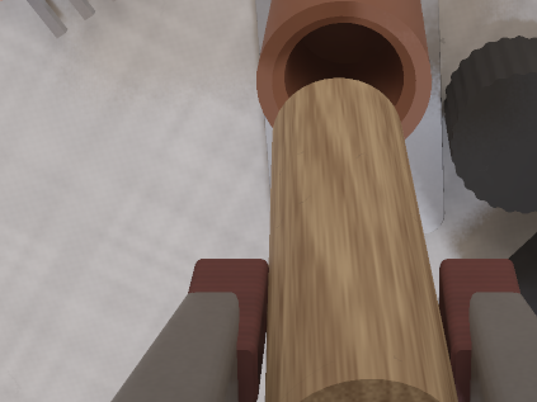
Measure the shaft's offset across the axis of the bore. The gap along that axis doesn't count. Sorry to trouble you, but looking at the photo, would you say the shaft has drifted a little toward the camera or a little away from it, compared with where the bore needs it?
away

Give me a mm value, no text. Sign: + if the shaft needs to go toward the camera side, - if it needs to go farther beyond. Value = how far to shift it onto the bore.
1.0

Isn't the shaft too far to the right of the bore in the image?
No

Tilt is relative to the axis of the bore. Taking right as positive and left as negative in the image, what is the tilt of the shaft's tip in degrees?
-3°
